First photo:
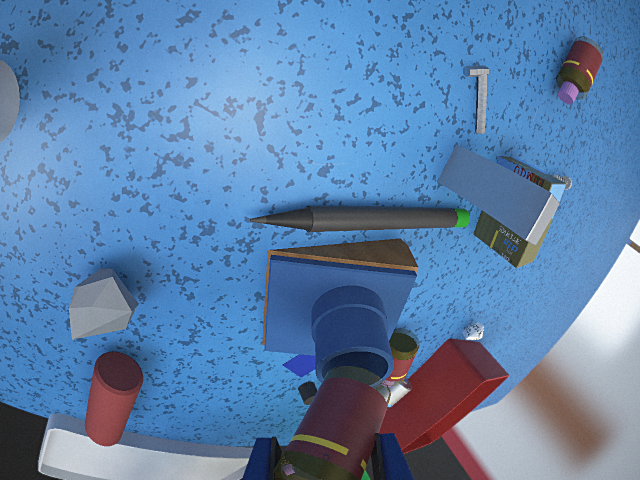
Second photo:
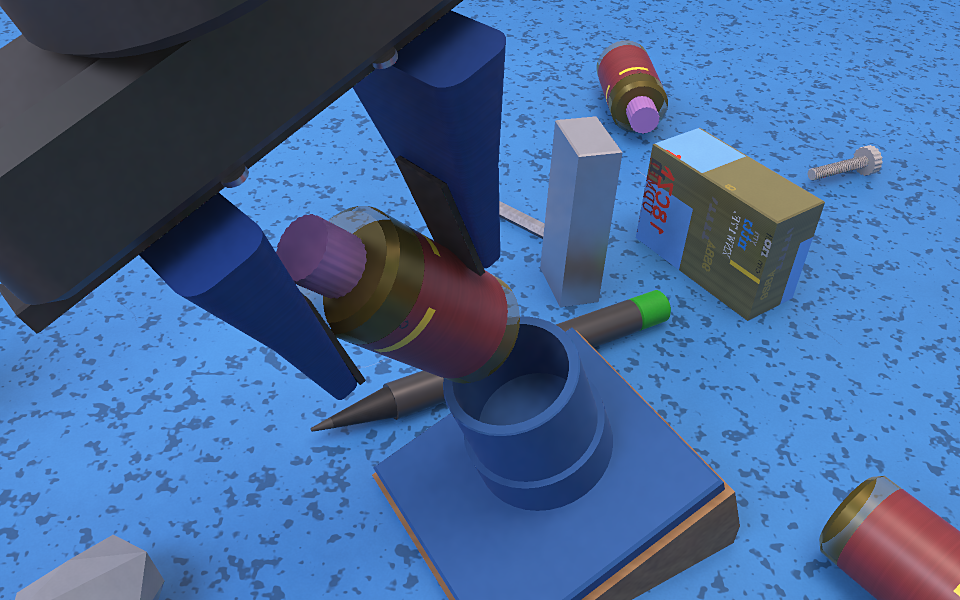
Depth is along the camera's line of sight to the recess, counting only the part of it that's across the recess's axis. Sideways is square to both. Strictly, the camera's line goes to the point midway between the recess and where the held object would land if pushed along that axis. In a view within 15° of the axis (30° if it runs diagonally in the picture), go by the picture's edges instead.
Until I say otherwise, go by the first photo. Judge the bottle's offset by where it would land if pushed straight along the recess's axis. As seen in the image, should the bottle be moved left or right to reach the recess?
Left

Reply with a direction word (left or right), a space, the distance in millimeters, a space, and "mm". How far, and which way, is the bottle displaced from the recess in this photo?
right 1 mm

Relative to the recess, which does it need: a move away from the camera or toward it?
away

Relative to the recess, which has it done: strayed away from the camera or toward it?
toward

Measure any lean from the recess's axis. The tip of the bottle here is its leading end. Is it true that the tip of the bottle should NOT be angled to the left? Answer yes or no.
no

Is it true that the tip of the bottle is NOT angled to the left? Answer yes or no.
yes

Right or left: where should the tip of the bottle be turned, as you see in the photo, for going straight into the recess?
left
